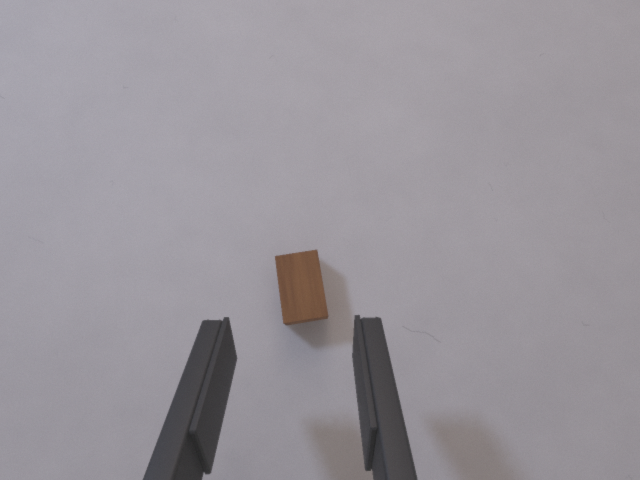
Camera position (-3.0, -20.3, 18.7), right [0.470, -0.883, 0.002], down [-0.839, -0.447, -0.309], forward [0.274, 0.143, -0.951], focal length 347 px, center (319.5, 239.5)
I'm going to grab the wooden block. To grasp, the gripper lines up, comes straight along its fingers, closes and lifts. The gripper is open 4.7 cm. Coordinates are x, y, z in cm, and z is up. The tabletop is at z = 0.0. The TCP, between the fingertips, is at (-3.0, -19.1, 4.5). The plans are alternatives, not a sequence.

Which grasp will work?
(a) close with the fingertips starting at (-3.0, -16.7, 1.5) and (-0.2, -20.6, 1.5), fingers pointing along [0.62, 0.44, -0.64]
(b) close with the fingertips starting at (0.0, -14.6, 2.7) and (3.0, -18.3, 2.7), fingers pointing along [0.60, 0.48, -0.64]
(a)

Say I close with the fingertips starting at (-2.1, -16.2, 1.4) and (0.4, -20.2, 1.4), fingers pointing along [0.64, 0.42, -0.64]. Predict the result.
It's held firmly, and lifts cleanly.

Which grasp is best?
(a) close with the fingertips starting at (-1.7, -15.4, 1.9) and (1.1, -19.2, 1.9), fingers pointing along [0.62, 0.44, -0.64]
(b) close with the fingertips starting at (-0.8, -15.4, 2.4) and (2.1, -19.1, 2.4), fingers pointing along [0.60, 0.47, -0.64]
(a)
